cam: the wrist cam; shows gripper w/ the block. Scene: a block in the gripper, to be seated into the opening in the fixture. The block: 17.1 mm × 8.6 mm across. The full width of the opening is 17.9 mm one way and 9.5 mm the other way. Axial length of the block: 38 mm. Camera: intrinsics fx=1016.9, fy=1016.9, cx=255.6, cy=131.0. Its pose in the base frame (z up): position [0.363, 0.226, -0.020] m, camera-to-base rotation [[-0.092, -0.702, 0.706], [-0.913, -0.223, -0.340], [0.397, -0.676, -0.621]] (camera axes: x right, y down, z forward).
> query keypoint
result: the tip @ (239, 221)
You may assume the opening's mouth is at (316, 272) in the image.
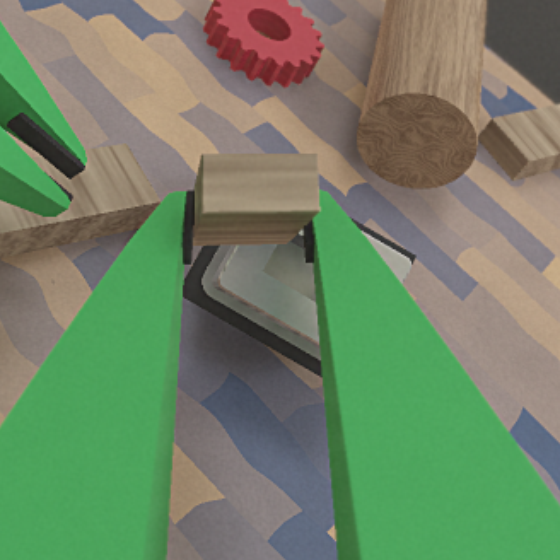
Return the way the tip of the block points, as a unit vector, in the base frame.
[0.53, -0.29, -0.80]
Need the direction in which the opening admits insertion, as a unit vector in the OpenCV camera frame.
[-0.09, 0.15, 0.98]
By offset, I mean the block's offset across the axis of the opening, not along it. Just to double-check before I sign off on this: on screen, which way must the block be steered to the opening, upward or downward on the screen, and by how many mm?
Downward, 9 mm
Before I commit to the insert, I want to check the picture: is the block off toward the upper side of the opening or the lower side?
It's off toward the upper side in the picture.
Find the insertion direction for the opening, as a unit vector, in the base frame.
[0.60, -0.28, -0.75]
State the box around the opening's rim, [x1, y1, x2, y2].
[262, 226, 369, 319]
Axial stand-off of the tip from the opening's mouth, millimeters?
Unclear from nearly end-on: roughly 0 to 18 mm. A look from the side would settle it.
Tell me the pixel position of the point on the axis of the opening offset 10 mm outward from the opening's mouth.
(324, 272)
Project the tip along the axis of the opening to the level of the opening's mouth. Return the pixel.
(236, 223)
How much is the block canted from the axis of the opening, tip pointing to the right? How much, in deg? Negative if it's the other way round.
-0.3
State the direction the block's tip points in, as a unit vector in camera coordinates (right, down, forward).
[-0.10, 0.23, 0.97]
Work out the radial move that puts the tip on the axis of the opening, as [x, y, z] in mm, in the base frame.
[-7.9, -15.7, -0.4]
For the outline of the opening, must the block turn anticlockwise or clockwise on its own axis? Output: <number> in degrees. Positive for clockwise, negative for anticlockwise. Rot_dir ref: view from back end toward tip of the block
30.8
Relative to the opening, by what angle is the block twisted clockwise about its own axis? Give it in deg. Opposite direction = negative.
-30.8
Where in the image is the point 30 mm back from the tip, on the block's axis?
(255, 192)
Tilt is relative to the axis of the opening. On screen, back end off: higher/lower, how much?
Higher, 4.8°
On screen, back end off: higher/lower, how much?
Higher, 4.8°
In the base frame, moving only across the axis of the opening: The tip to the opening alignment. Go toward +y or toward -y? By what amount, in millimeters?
-y, 16 mm
